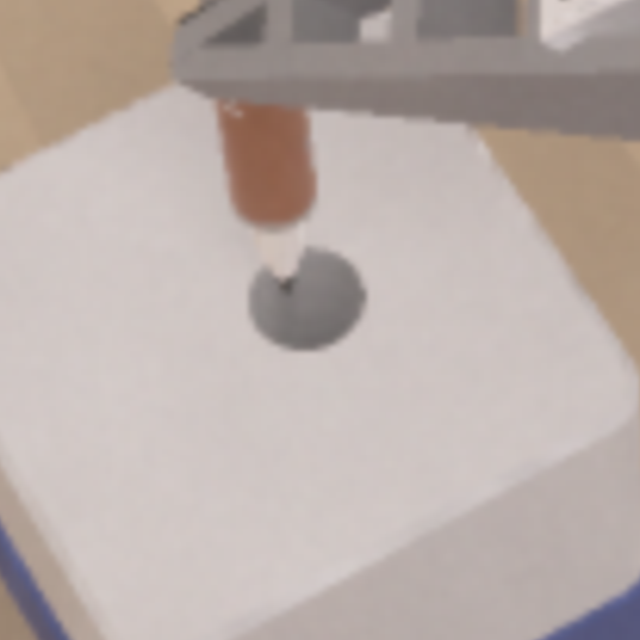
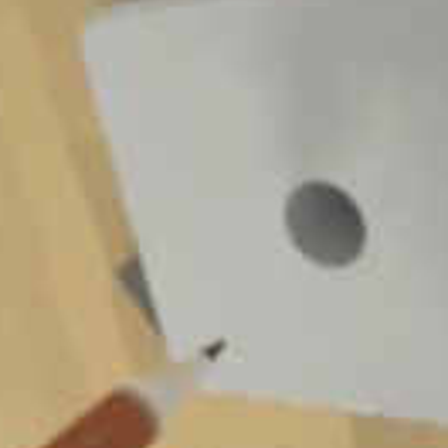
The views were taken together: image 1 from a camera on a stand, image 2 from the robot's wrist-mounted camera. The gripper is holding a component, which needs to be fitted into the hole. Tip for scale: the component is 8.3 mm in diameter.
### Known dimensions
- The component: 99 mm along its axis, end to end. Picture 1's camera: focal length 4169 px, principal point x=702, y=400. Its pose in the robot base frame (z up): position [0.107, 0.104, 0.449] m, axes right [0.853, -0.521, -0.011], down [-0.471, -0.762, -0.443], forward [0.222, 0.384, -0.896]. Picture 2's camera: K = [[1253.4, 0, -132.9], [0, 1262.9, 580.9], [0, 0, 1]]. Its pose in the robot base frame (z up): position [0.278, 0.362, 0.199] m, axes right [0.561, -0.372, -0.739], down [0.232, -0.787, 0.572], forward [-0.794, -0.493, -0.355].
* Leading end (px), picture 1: x=287, y=291
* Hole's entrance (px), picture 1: x=306, y=298
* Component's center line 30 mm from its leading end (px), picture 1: x=264, y=129
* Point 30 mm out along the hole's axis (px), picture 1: x=276, y=154
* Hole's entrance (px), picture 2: x=324, y=225
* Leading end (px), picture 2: x=223, y=342
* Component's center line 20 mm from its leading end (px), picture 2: x=124, y=423
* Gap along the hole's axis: 17.6 mm
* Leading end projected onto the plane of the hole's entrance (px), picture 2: x=307, y=275
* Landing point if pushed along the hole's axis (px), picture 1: x=304, y=371
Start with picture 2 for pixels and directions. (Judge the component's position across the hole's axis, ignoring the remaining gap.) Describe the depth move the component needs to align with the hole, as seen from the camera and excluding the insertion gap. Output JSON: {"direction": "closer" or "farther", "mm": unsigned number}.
{"direction": "closer", "mm": 7.5}
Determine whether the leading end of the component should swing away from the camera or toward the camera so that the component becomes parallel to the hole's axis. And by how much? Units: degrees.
Toward, 3°
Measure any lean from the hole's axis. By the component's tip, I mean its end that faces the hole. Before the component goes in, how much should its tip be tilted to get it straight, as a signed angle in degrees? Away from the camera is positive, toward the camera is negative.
-3°
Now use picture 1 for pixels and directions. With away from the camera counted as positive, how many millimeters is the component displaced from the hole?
-8.2 mm
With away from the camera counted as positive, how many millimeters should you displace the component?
8.2 mm
